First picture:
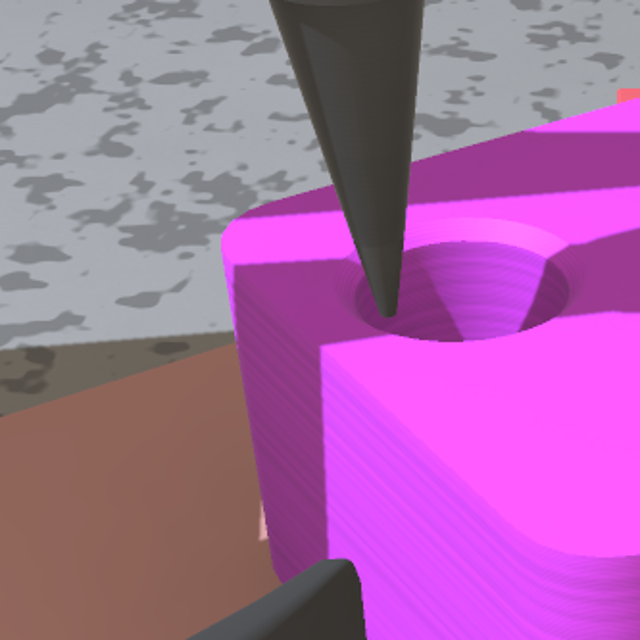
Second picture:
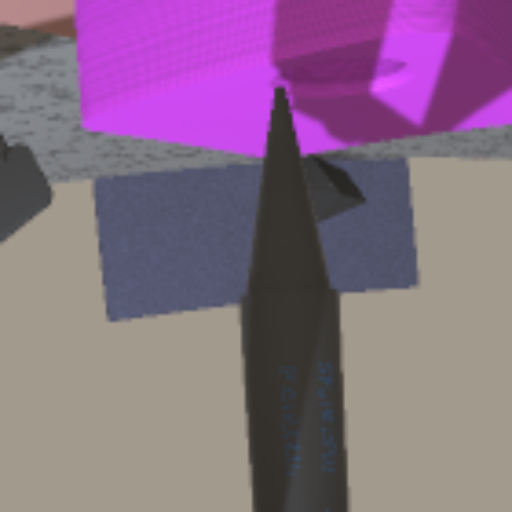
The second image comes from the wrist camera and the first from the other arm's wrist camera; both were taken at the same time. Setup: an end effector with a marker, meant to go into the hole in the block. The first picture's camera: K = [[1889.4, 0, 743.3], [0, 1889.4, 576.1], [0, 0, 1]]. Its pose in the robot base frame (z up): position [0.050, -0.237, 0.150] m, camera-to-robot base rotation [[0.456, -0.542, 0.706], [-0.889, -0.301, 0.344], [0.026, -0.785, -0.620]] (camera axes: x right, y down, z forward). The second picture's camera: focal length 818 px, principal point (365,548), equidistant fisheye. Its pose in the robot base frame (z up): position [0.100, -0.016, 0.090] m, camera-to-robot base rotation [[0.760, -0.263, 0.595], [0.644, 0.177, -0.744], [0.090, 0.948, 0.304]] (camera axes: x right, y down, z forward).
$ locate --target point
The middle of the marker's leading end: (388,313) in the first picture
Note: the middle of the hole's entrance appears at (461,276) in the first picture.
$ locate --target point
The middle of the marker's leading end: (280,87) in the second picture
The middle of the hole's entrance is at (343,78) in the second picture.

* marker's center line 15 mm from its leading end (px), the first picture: (371,181)
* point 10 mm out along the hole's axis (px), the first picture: (454,191)
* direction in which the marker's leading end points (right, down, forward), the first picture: [-0.02, 0.75, 0.66]
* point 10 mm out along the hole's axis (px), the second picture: (348,129)
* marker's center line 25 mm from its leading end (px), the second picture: (285,226)
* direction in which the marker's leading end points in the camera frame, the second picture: [-0.04, -0.96, -0.28]
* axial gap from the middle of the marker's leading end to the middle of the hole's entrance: 2.7 mm
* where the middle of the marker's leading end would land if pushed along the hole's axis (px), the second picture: (278,73)
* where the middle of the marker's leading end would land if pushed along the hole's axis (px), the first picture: (390,336)
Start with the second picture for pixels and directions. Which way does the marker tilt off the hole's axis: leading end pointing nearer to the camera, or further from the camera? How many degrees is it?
1 deg further
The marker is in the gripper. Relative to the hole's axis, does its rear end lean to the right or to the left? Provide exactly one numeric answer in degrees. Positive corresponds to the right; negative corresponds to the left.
-3
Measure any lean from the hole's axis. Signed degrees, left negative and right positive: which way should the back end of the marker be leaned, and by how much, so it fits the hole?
+3°
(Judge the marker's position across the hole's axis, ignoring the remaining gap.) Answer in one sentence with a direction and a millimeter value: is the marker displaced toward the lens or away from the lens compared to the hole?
It is displaced 8.0 mm toward the lens.
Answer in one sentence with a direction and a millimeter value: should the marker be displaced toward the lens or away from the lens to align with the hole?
It should be displaced 8.0 mm away from the lens.
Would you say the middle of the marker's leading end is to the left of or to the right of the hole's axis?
left
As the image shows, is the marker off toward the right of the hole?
No
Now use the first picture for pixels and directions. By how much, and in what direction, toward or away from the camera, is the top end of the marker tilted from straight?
3° toward the camera
